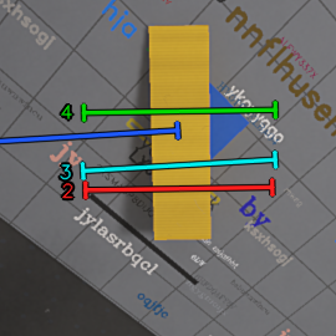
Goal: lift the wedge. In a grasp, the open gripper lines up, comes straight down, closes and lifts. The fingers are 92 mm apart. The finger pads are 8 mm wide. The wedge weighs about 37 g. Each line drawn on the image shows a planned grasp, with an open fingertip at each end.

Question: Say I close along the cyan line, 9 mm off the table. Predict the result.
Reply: It's held firmly, and lifts cleanly.
